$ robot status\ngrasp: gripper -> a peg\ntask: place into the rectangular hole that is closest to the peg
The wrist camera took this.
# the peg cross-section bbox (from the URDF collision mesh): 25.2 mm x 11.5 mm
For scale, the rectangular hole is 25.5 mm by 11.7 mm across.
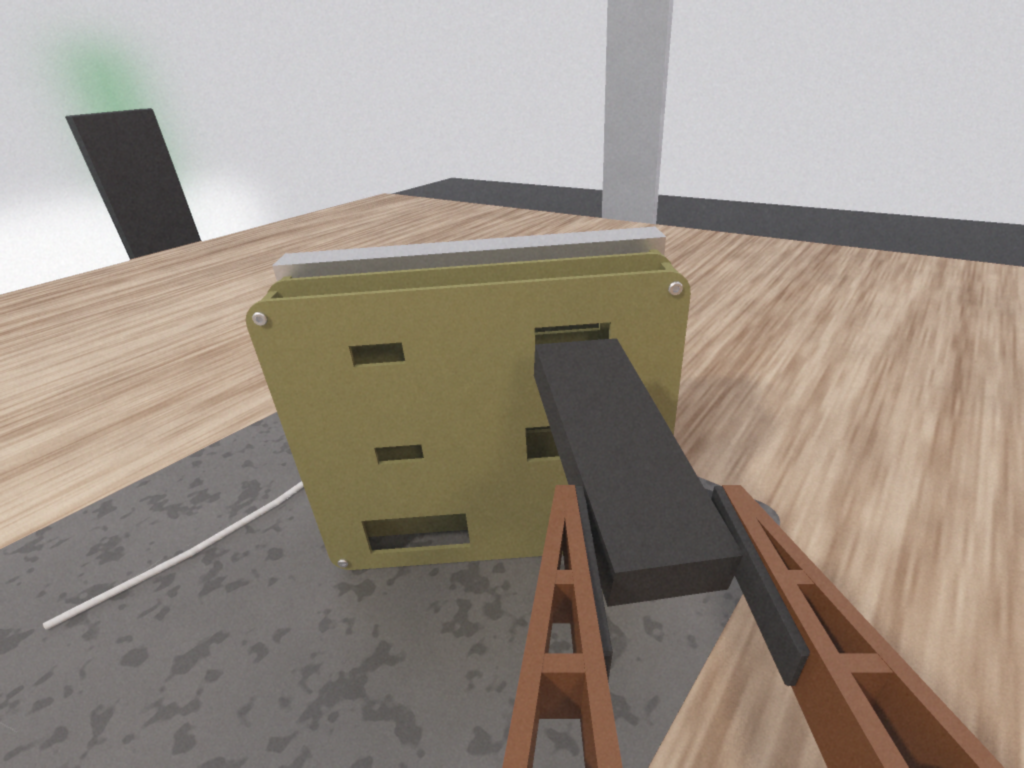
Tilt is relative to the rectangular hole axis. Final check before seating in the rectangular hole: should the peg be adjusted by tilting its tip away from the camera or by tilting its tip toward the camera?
It should be adjusted by tilting its tip 8° away from the camera.

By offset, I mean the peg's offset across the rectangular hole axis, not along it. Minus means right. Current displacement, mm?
0.9 mm

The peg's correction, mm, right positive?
0.9 mm

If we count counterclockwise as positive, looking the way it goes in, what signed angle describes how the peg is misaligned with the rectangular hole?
-4°

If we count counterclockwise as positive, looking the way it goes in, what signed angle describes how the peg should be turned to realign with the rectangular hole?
4°

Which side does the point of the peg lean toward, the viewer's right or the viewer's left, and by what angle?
The viewer's left, 4°

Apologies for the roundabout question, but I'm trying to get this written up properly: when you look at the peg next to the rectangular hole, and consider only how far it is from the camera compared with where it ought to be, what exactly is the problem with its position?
It's too close to the camera
